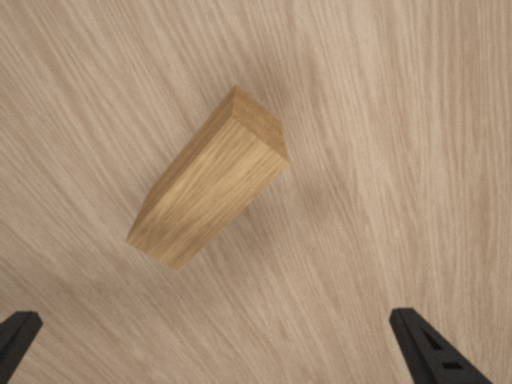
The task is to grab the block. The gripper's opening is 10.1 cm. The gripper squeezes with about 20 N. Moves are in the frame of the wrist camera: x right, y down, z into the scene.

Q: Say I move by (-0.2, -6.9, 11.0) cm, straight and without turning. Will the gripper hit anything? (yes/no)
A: no
